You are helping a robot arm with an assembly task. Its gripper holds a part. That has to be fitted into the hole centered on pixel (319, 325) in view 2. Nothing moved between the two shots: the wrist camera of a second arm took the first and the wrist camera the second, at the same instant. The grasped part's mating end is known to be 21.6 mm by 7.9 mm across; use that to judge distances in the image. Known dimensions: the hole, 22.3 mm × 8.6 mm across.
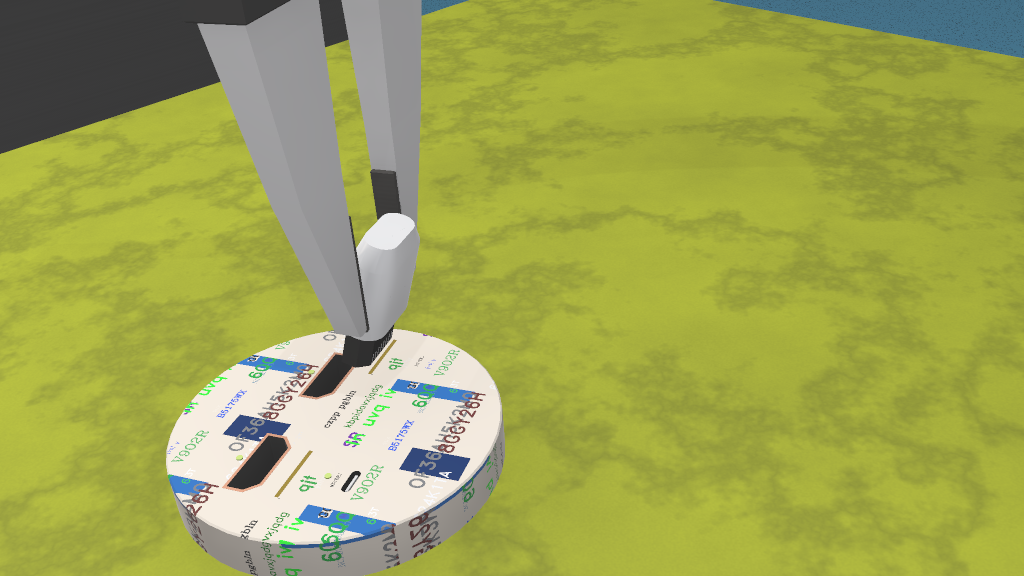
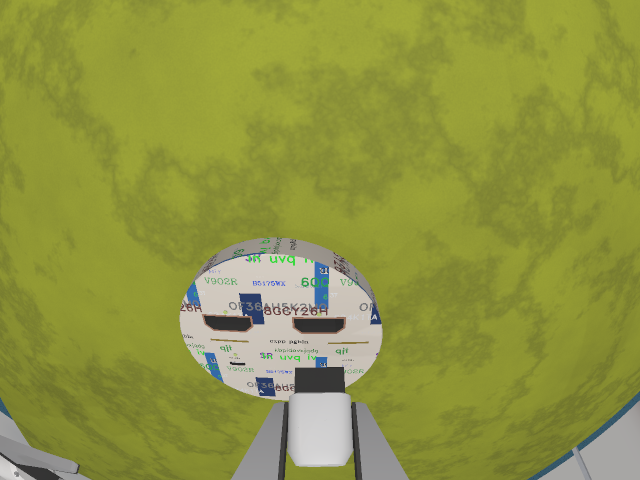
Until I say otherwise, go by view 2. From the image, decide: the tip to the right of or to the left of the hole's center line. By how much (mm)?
0.3 mm right
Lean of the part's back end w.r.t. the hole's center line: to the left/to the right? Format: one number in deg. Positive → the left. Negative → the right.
-1
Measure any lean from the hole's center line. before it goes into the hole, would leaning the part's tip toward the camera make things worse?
yes
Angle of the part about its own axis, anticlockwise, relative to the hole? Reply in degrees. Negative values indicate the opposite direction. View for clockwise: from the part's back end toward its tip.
0
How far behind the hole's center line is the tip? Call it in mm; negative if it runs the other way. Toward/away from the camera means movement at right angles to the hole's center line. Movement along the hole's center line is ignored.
15.4
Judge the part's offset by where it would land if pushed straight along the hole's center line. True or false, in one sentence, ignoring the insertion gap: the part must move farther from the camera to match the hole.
False, it must not move farther from the camera.
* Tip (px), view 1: [369, 347]
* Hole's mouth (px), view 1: [331, 376]
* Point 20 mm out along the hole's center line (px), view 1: [321, 323]
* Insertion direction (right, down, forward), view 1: [0.06, 0.85, 0.52]
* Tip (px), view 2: [319, 370]
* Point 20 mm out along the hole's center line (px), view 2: [318, 358]
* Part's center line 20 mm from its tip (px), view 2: [319, 412]
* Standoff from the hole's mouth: 13.7 mm
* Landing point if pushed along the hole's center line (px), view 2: [319, 348]
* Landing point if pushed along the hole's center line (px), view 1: [375, 383]
